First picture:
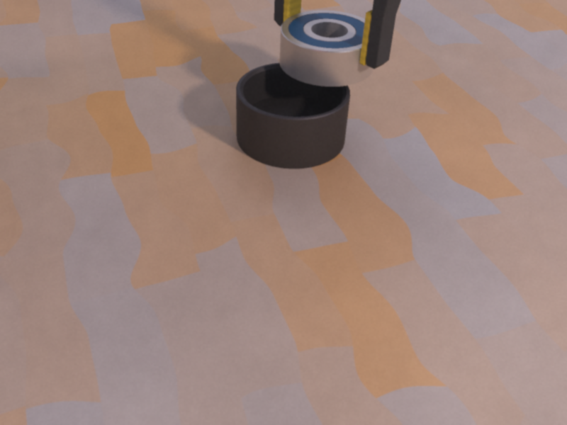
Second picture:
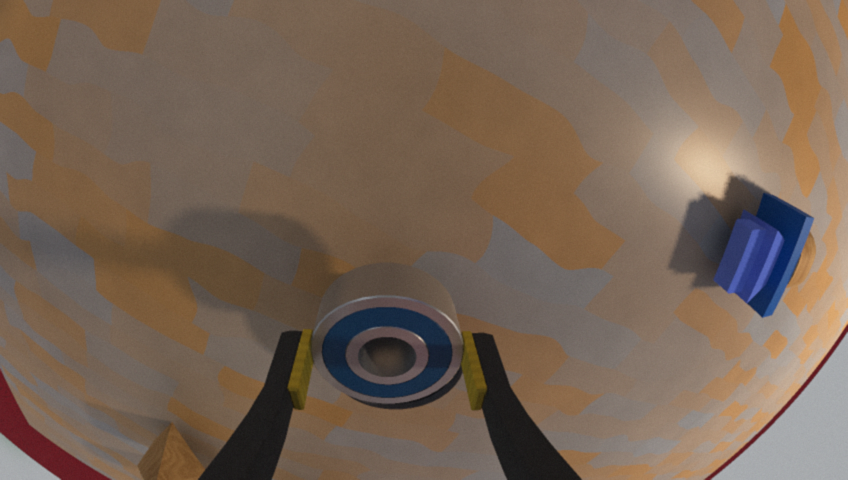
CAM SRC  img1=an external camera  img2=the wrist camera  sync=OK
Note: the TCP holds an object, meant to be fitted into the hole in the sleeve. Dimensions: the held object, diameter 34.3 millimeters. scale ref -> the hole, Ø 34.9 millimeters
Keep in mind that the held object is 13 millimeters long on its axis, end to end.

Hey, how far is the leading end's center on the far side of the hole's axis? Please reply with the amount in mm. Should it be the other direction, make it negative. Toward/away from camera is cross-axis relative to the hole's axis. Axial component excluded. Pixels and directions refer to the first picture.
16.9

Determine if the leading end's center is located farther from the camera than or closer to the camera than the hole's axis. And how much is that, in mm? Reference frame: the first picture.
16.9 mm farther

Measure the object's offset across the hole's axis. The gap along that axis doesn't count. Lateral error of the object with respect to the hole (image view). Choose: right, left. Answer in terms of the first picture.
Right
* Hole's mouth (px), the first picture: [293, 88]
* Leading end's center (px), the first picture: [326, 63]
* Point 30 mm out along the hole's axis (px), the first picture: [297, 3]
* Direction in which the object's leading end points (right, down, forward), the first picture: [-0.04, 0.76, 0.64]
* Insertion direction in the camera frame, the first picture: [-0.04, 0.76, 0.64]
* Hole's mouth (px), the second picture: [396, 370]
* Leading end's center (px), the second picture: [387, 321]
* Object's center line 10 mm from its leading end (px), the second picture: [387, 349]
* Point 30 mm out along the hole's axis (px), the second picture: [400, 461]
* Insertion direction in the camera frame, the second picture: [-0.09, -0.44, 0.90]
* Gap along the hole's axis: 1.7 mm
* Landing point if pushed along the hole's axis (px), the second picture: [387, 317]
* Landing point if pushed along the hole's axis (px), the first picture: [326, 67]
